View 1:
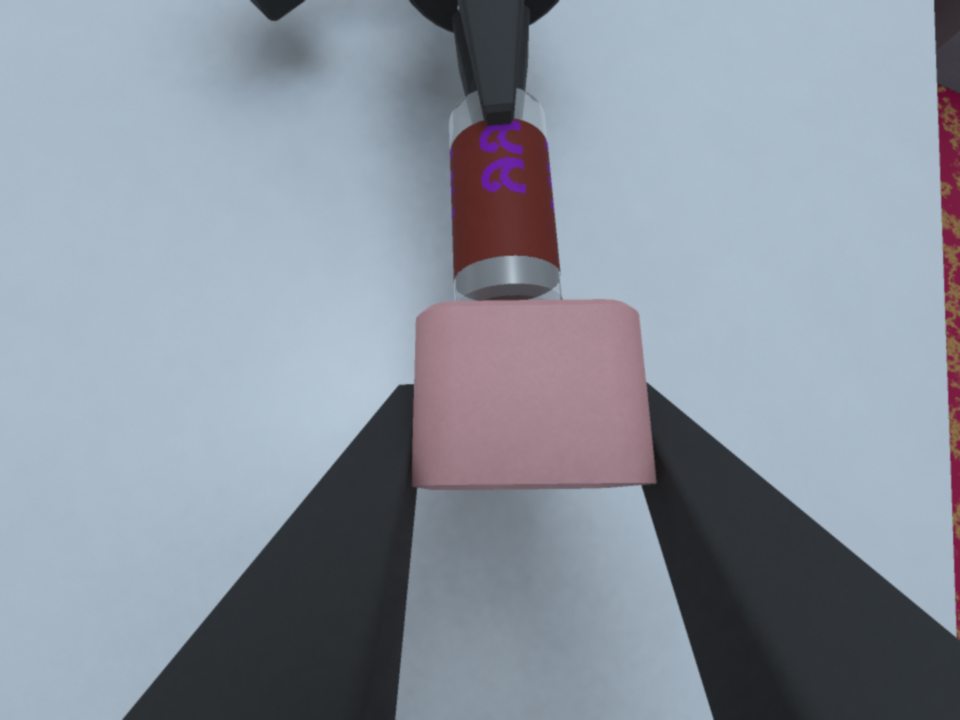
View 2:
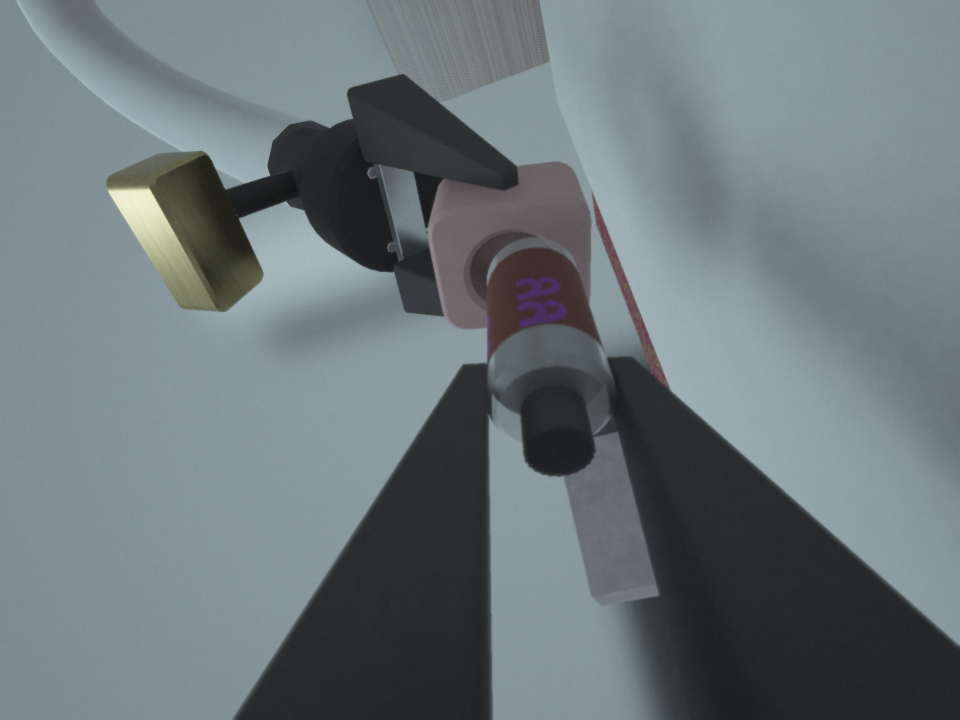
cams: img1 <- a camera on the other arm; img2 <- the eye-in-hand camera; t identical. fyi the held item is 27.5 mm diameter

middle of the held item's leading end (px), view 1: (509, 314)
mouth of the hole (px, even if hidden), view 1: (527, 339)
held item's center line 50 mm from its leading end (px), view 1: (498, 149)
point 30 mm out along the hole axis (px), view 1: (523, 227)
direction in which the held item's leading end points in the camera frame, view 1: [0.04, 0.96, -0.29]
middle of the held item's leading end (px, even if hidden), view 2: (531, 277)
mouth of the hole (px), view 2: (514, 276)
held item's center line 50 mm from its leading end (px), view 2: (547, 379)
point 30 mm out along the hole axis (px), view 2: (517, 329)
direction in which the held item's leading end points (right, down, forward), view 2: [0.01, -0.60, 0.80]
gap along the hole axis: 8 mm
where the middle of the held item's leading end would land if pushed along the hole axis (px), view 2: (530, 263)
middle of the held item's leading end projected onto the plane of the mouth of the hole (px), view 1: (510, 346)

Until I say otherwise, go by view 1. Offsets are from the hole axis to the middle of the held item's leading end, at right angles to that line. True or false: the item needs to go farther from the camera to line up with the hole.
False

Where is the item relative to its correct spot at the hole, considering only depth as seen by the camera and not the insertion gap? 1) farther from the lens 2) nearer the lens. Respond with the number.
1

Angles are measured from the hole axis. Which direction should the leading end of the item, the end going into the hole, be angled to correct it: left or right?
left

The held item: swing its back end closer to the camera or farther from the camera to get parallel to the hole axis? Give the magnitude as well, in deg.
closer, 0.9°

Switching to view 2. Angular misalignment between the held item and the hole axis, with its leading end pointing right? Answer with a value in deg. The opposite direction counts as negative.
-1.1
